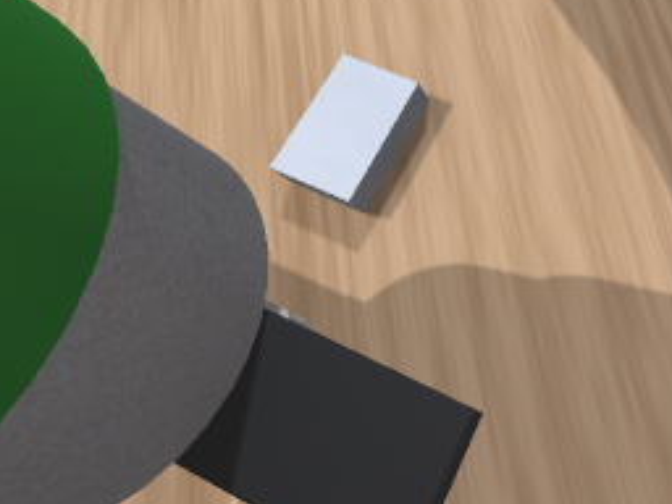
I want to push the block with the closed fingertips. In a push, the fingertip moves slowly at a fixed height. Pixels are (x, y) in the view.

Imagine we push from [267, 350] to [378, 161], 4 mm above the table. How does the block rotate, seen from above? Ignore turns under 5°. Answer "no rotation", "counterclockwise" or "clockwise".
counterclockwise
